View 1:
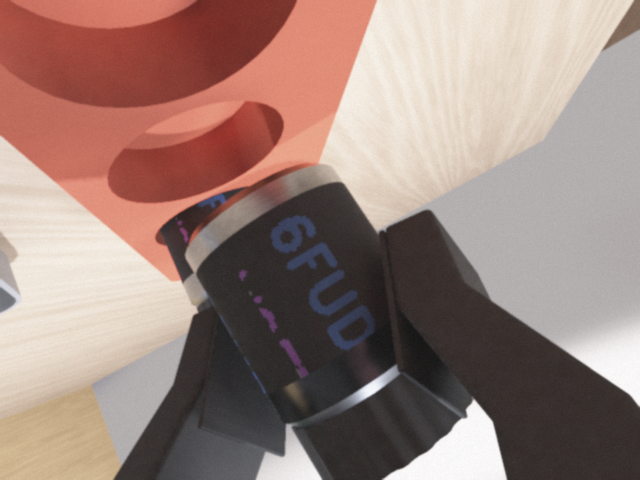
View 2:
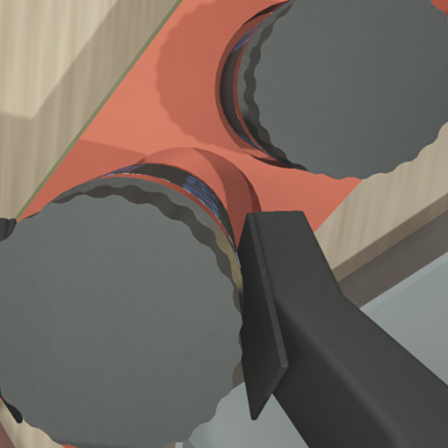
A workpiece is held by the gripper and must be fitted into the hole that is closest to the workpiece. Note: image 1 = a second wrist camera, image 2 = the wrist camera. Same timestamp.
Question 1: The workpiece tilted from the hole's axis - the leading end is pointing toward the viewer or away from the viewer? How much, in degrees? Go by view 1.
1° toward
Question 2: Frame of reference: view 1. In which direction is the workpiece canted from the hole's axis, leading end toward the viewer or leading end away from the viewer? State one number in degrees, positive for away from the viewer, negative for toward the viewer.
-1
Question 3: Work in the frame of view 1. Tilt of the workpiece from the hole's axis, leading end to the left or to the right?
Left
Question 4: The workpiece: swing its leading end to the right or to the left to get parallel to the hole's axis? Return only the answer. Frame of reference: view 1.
Right
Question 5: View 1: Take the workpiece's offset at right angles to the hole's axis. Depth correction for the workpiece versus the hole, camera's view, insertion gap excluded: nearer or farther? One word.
farther
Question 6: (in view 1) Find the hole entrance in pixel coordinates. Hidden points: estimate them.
(202, 158)
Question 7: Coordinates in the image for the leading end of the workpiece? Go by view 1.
(258, 208)
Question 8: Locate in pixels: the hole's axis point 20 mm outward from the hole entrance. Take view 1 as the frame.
(236, 235)
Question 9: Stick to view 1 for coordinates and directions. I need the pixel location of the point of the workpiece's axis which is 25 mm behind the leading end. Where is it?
(320, 306)
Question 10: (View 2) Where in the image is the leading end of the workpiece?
(153, 240)
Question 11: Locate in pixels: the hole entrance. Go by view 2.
(182, 224)
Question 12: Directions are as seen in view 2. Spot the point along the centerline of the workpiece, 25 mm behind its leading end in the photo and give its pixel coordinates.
(136, 268)
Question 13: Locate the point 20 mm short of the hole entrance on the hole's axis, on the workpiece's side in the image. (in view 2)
(185, 246)
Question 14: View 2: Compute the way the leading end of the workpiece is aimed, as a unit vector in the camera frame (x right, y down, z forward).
[0.20, -0.11, 0.97]
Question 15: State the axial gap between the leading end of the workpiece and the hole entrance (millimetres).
17.5
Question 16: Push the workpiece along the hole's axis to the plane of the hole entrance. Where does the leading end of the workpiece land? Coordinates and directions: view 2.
(154, 221)
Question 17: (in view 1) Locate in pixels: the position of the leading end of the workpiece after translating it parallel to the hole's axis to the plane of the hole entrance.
(226, 141)
